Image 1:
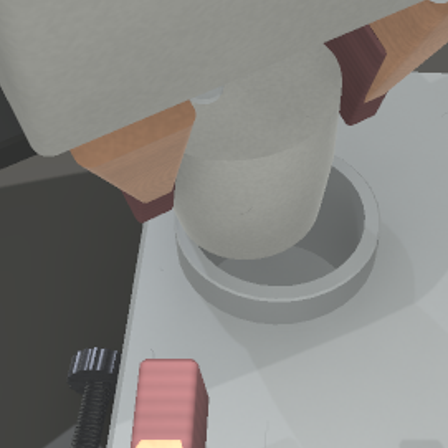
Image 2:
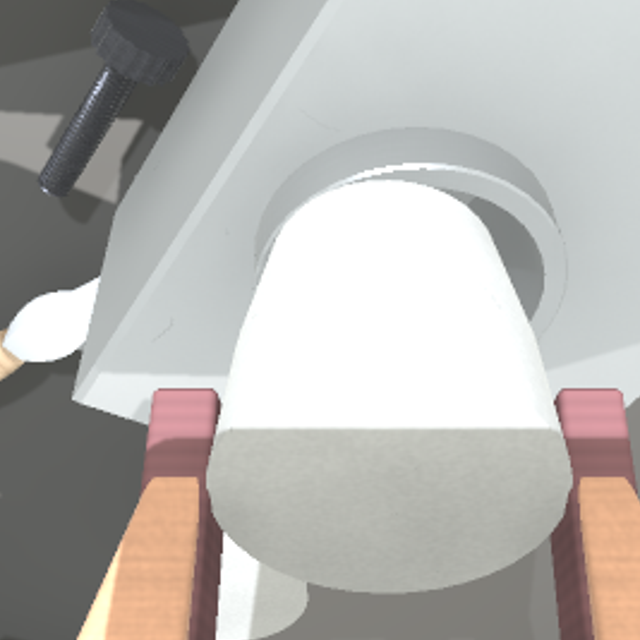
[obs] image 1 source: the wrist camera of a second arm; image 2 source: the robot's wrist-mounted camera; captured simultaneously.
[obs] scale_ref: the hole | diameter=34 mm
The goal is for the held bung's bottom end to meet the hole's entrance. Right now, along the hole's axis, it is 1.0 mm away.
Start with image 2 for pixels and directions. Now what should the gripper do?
Tilt the held bung's back end 3° right, pivoting on its leading end. Move the held bung 3 mm right and 5 mm farther from the camera. Then guide it straight in.
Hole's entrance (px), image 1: (278, 213)
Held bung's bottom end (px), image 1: (248, 200)
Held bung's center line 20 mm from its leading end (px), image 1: (241, 130)
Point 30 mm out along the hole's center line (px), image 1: (281, 101)
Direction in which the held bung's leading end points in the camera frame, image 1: [0.00, 0.64, 0.77]
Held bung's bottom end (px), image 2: (383, 270)
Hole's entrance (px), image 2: (412, 293)
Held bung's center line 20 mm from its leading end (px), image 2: (386, 397)
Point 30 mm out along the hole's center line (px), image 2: (441, 496)
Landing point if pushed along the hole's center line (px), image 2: (383, 265)
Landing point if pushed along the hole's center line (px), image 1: (248, 204)
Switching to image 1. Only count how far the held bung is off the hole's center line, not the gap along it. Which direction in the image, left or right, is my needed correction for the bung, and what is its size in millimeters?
Right, 6 mm
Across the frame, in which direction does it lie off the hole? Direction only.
left
